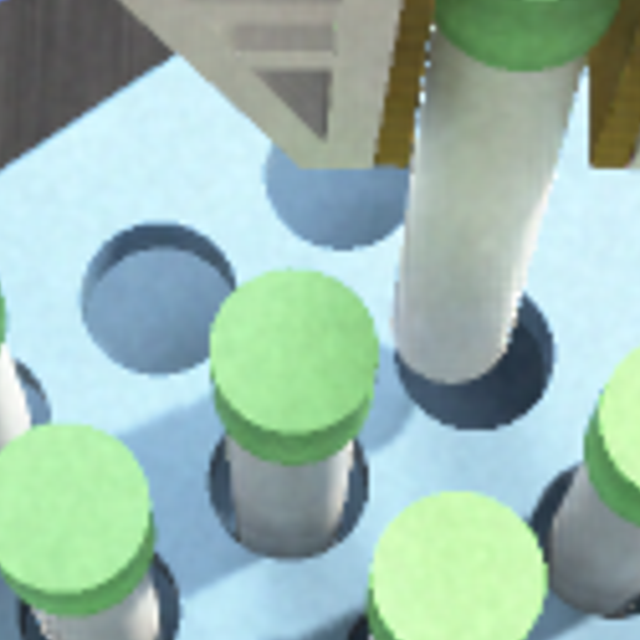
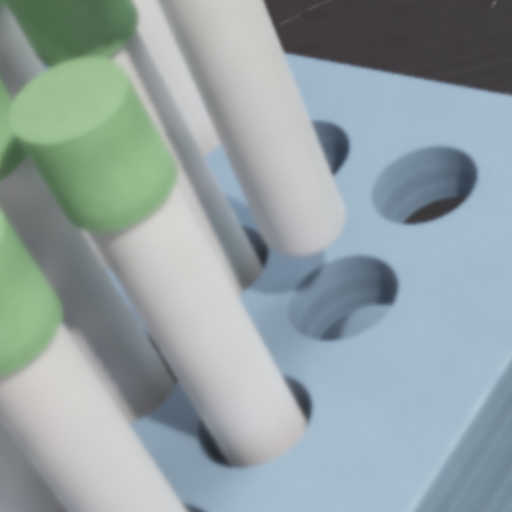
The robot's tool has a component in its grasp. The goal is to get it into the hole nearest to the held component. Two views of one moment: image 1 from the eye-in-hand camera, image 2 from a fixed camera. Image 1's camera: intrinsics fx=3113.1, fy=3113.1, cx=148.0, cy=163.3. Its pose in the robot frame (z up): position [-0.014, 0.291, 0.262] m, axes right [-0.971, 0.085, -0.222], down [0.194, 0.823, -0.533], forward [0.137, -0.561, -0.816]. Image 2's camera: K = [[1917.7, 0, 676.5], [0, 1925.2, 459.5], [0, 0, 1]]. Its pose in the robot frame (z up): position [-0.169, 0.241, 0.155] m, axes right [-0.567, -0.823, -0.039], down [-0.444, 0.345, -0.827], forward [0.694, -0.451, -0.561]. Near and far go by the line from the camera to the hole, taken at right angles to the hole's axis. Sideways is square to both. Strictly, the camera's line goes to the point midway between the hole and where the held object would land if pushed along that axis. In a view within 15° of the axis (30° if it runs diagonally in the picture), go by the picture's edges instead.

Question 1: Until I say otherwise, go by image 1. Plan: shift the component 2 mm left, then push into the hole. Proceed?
No. That move goes the wrong way. Tilt the component's back end 3 degrees down in the image, pivoting on its leading end. Move the component 2 mm right. Then push it straight in.
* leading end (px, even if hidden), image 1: (449, 328)
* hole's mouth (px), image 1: (474, 352)
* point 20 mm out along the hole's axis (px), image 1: (493, 286)
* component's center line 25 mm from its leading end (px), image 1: (471, 221)
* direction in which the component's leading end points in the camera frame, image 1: [0.03, 0.33, 0.94]
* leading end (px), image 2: (306, 229)
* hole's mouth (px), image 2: (343, 297)
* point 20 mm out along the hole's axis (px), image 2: (275, 157)
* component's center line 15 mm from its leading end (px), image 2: (259, 116)
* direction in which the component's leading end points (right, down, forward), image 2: [0.16, 0.63, 0.76]
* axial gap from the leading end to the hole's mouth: 8 mm
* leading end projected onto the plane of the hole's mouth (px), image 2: (333, 285)
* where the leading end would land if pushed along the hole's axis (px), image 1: (443, 354)
